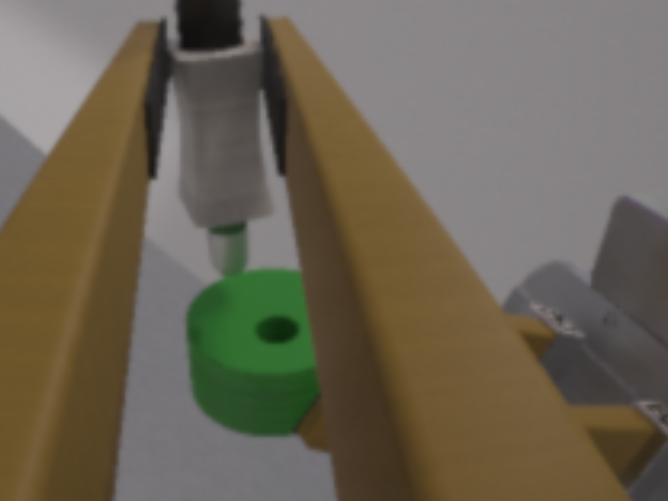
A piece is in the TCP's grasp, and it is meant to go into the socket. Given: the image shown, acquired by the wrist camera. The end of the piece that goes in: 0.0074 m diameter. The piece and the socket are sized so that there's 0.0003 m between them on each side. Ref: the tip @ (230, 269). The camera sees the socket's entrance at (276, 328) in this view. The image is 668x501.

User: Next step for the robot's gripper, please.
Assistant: Tilt the piece's rear end 2.3° right and 3.7° closer to the camera, pivoting on its tip. Move the piece 8 mm right and 9 mm closer to the camera. Then guide it straight in.
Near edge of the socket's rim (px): (277, 342)
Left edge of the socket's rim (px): (254, 329)
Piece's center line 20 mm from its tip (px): (222, 170)
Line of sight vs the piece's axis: 59.1°
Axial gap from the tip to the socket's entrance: 7 mm
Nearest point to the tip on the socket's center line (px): (276, 297)
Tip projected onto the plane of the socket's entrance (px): (232, 299)
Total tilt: 4.4°
